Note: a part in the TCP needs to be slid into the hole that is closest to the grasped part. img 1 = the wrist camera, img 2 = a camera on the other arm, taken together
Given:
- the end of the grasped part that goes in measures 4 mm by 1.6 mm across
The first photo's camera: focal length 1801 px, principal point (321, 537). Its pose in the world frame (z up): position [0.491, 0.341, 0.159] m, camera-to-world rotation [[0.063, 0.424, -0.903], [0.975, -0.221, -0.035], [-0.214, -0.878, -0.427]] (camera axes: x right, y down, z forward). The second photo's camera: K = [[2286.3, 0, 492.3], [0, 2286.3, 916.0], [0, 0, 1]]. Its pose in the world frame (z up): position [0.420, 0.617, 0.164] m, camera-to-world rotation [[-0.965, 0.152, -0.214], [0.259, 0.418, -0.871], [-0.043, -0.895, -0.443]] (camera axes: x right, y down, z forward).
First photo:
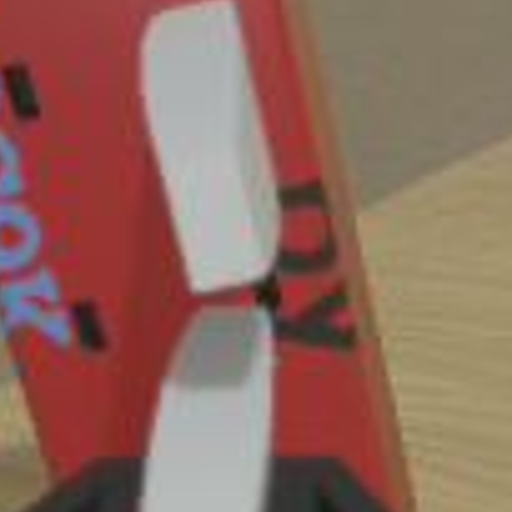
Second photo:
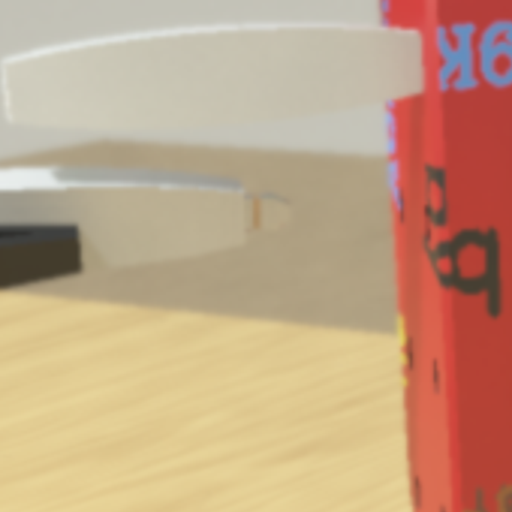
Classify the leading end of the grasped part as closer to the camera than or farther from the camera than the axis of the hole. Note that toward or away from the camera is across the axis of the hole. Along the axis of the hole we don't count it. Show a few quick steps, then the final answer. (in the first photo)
The first photo: leading end at (238, 327), hole at (265, 286)
The second photo: leading end at (290, 210), hole at (427, 223)
Let g be the gap along the axis, d the offset away from the first photo's camera, and s the offset to the right in the first photo
s ≈ -2.3 mm
In the first photo it looks 2.6 mm out along the axis: 0.3 g + 0.95 d + 0.03 s = 2.6
In the second photo it looks 16.5 mm out along the axis: 0.97 g + 0.07 d - 0.21 s = 16.5
Solving: g = 16.7 mm, d = -2.5 mm
So: closer

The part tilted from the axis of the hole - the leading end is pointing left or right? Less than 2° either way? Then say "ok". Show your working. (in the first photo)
Leading end at (238, 327)
30 mm back along its center line: (213, 491)
If it were straight, that would be at (249, 502)
The difference has a component of 34.8 px left
At about 18.35 px/mm, that's 34.8 / 18.35 = 1.9 mm
Its back end leans asin(1.9 / 30) = 4° that way, so its leading end points right
So: right

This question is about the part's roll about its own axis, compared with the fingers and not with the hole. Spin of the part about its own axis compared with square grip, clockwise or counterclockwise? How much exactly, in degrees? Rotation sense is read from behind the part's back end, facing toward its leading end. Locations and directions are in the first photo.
3° clockwise

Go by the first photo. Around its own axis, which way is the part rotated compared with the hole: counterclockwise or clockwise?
clockwise

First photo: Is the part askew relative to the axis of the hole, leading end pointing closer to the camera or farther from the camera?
farther

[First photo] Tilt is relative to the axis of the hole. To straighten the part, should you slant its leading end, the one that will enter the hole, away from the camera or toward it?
toward

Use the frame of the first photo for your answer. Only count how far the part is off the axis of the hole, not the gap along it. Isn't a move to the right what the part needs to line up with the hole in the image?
Yes

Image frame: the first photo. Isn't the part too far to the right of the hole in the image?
No
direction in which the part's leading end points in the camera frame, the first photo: [0.00, -0.41, 0.91]
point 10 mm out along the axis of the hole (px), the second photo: (347, 230)
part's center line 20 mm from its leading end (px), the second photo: (124, 217)
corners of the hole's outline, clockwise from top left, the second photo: (424, 203), (428, 206), (430, 243), (426, 240)
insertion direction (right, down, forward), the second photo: [0.97, -0.15, 0.21]
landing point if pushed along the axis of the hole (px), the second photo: (422, 198)
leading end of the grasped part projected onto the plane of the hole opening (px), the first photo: (233, 259)
